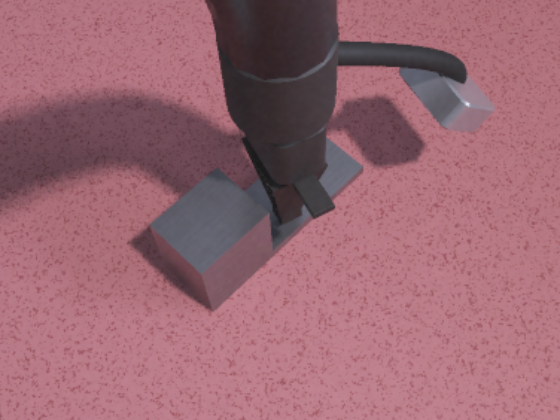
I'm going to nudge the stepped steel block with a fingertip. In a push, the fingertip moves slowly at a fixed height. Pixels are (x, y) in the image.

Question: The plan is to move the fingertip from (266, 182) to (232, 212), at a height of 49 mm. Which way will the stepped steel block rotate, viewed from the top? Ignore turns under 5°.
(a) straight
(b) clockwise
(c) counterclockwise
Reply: a
